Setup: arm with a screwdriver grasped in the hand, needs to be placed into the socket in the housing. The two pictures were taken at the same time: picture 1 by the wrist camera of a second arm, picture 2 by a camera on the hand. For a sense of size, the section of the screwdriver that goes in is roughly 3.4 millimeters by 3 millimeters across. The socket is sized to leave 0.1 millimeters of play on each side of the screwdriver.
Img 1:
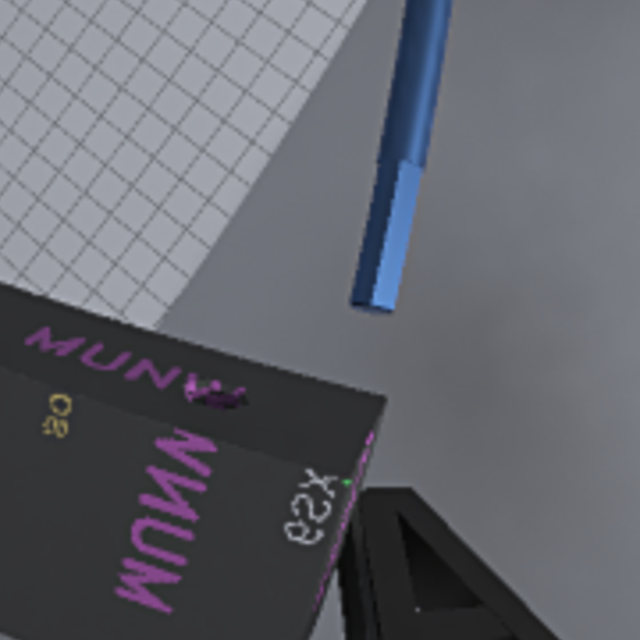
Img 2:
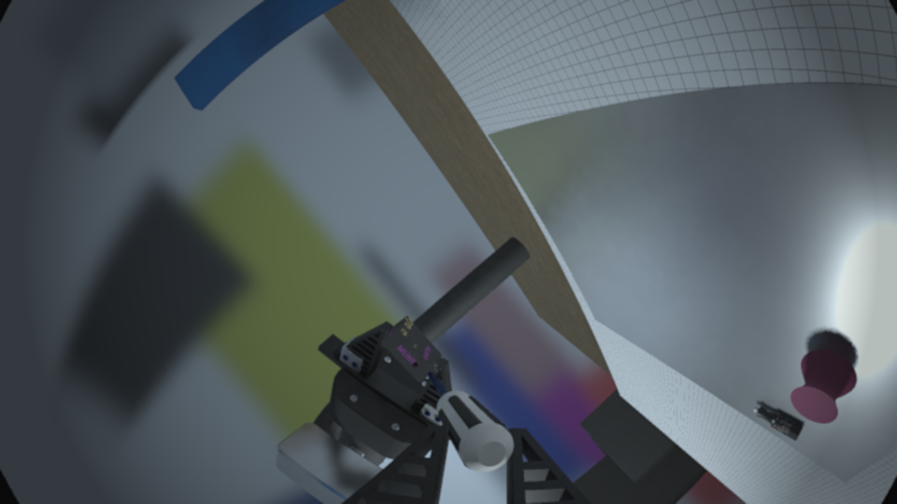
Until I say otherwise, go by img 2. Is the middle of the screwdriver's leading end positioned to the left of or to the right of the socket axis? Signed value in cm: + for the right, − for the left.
+0.96
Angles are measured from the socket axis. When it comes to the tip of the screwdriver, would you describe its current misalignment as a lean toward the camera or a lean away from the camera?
Away
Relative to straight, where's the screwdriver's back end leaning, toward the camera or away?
It's leaning toward the camera.
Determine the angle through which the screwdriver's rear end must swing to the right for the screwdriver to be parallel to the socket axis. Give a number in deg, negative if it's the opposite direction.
-9
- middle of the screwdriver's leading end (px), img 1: (370, 310)
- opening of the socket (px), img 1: (215, 394)
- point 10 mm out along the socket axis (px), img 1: (249, 250)
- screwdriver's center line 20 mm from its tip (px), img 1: (424, 30)
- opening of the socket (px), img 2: (414, 364)
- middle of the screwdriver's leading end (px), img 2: (430, 374)
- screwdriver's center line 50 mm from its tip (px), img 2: (448, 398)
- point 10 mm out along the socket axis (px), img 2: (410, 373)
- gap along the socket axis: 0.60 cm
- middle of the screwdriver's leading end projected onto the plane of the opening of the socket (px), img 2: (432, 368)
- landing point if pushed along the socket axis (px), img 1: (348, 392)
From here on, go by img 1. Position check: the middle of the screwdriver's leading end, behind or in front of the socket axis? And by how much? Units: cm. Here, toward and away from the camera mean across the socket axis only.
behind, 0.50 cm
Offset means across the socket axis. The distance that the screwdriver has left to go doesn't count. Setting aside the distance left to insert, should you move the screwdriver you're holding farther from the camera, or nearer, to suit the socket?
Nearer
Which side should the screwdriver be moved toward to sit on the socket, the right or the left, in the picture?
left
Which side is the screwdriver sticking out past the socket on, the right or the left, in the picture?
right
